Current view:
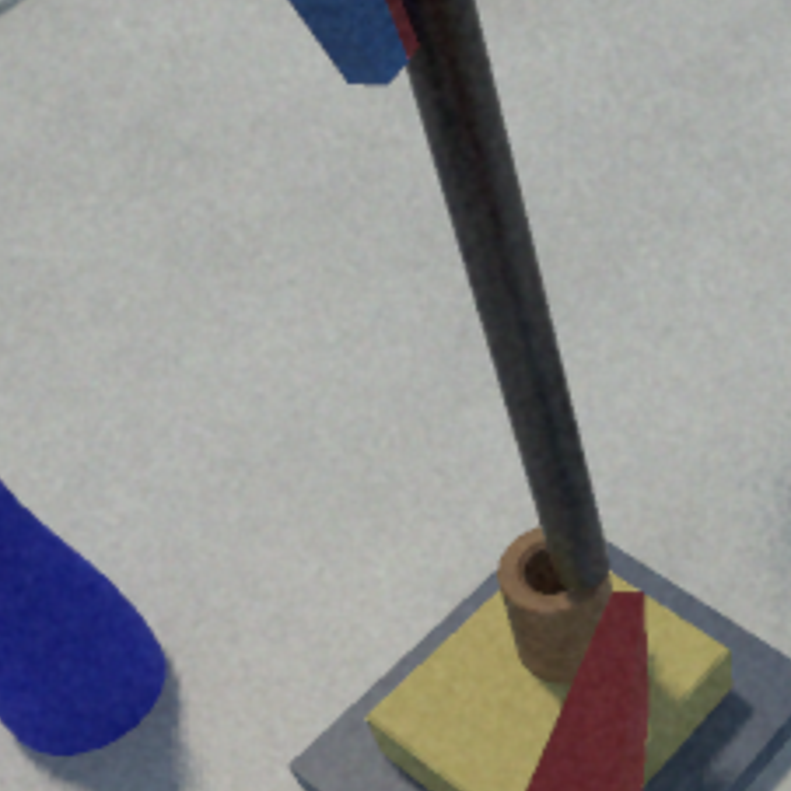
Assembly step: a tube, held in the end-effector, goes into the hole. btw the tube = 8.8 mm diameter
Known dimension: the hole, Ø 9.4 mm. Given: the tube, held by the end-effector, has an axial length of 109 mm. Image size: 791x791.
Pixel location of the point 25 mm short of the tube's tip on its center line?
[553, 459]

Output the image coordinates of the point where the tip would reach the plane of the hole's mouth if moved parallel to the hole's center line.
[584, 580]

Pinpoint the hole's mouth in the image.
[552, 566]

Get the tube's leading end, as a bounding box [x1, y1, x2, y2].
[554, 544, 610, 589]

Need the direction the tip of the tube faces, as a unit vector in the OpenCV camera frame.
[0.08, 0.63, 0.78]

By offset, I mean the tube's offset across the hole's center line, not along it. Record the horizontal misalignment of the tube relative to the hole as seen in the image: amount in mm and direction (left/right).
4.5 mm right

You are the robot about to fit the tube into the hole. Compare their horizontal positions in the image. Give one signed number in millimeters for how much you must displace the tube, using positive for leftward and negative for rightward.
+4.5 mm

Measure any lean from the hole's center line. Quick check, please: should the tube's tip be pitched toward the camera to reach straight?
No

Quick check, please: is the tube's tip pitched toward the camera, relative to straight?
Yes

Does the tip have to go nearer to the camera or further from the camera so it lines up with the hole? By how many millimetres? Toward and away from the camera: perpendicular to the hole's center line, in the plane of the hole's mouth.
Further, 3.9 mm

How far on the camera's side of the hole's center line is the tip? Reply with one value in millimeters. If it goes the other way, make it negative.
3.9

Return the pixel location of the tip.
[582, 566]

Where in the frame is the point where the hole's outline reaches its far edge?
[548, 543]

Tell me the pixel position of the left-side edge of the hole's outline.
[523, 572]

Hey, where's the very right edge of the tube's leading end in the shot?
[610, 560]

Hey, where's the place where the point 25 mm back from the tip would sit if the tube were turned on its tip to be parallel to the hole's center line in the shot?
[563, 463]

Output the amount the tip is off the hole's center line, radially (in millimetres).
5.9 mm
